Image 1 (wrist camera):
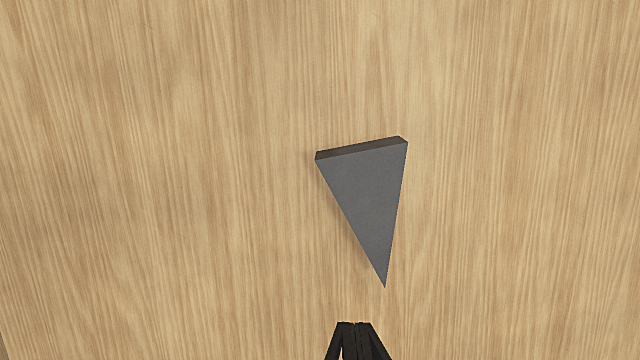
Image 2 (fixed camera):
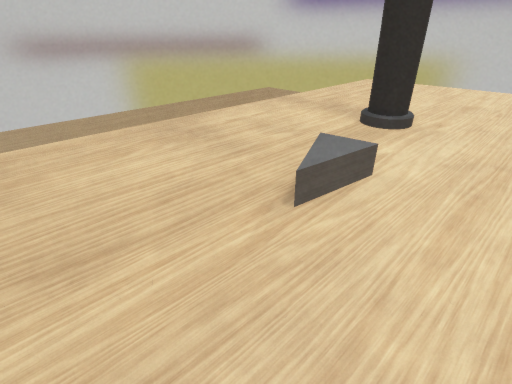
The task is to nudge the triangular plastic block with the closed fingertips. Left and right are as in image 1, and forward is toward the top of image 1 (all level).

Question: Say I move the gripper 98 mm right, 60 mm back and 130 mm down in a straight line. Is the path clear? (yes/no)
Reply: yes
